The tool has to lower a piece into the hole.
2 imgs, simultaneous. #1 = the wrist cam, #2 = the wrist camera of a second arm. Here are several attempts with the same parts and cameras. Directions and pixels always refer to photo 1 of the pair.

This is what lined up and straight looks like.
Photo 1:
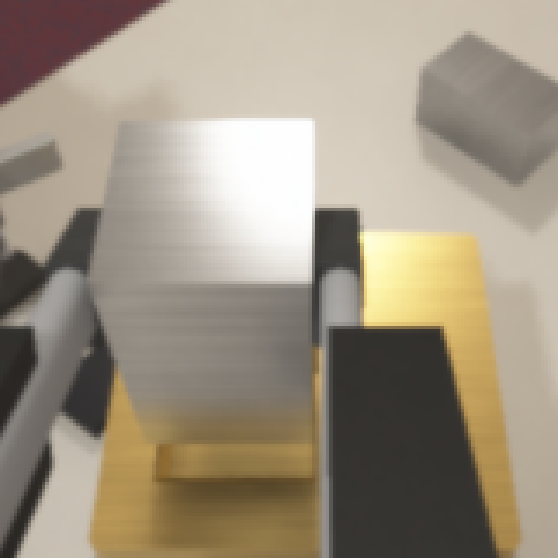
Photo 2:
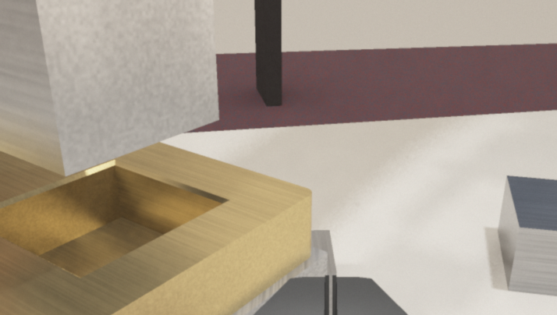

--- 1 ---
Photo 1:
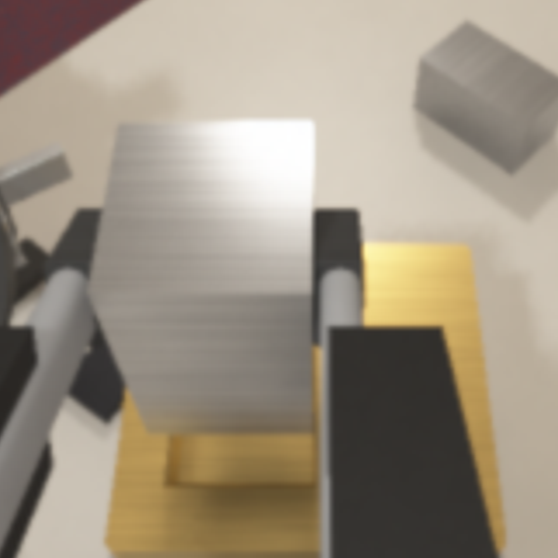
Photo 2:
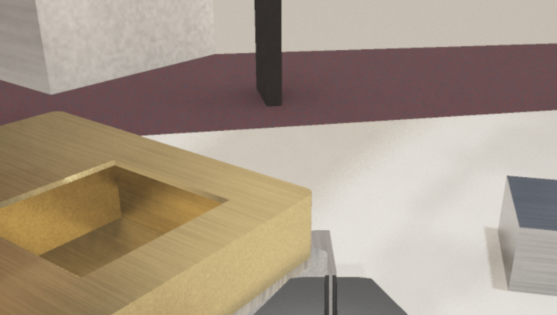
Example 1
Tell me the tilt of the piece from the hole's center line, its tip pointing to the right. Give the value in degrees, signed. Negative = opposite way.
0
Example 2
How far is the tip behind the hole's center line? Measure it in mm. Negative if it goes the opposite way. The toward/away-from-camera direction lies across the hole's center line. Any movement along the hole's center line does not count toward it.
0.1
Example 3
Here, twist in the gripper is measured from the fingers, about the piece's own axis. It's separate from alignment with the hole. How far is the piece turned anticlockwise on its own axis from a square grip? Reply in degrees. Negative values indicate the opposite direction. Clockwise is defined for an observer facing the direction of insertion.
0
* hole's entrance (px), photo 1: [244, 412]
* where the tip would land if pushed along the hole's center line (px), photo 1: [244, 412]
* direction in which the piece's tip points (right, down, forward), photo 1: [0.00, 0.60, 0.80]

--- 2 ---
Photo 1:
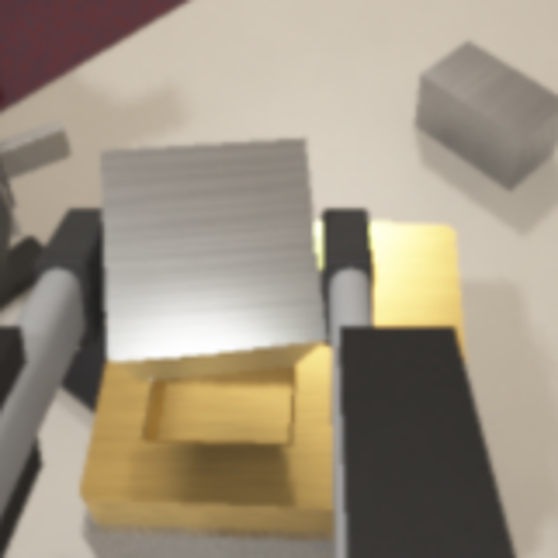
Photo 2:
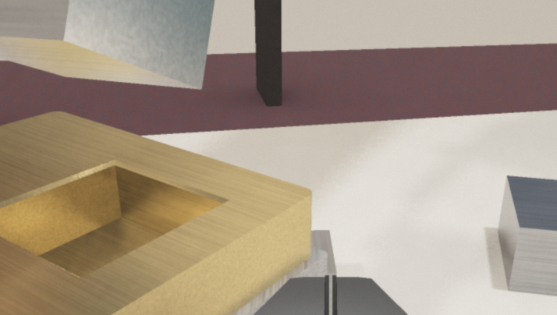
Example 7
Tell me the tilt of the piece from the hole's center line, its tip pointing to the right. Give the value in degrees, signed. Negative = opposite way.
-1
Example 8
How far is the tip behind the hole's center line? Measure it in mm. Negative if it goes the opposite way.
3.8
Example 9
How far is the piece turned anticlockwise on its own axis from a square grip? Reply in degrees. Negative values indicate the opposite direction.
6
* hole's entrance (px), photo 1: [224, 374]
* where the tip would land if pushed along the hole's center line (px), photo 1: [223, 362]
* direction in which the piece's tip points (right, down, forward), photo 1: [-0.11, 0.28, 0.95]
